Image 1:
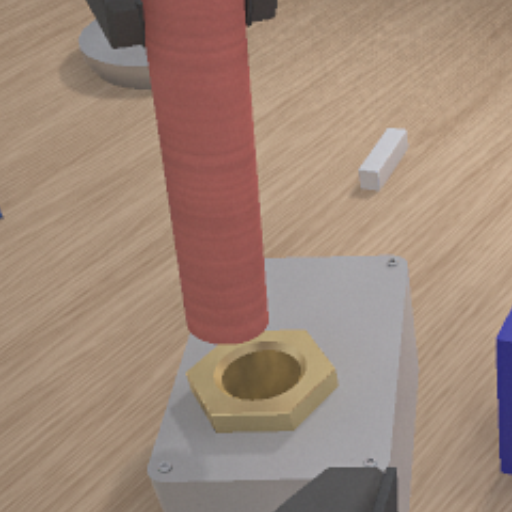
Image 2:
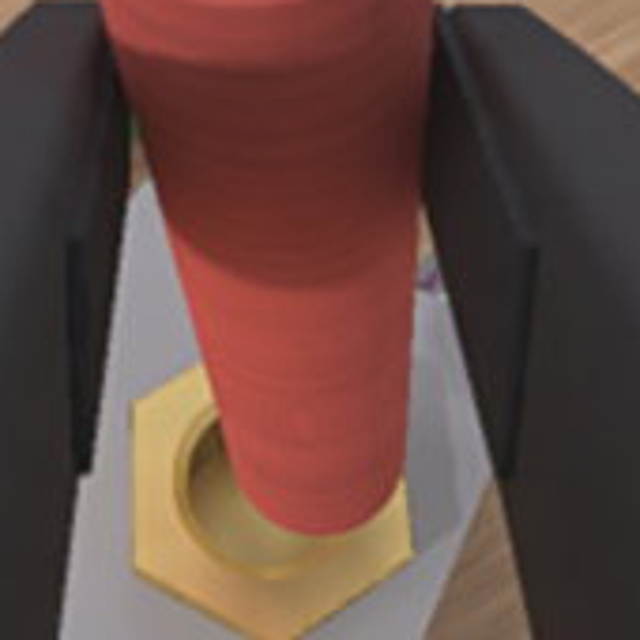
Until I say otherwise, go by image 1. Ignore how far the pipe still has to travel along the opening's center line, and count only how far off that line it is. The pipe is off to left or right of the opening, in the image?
Left
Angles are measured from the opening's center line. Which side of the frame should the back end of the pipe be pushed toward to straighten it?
Left
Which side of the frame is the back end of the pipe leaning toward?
Right
